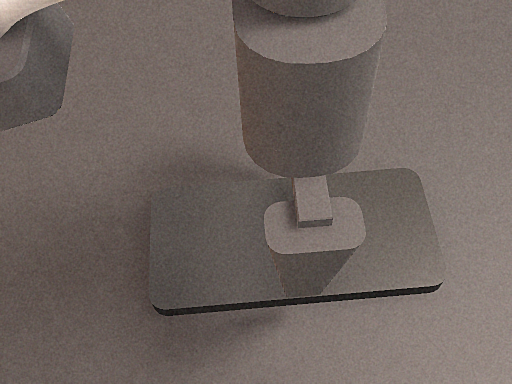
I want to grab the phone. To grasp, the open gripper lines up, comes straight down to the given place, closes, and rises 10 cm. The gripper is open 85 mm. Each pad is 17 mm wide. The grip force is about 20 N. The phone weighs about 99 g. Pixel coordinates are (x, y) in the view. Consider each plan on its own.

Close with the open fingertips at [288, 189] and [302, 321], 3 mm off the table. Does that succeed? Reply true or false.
false

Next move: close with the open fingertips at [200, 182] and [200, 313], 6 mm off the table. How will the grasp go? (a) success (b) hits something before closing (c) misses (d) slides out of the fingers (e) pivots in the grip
a

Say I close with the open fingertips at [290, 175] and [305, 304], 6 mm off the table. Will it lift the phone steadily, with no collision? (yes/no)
yes

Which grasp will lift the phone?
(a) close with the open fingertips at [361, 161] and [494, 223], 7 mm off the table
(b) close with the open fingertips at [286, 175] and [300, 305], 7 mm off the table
(b)

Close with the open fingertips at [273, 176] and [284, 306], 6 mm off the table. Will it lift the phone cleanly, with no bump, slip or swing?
Yes

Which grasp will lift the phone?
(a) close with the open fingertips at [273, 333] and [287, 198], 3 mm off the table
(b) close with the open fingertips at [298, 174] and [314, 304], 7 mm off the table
(b)
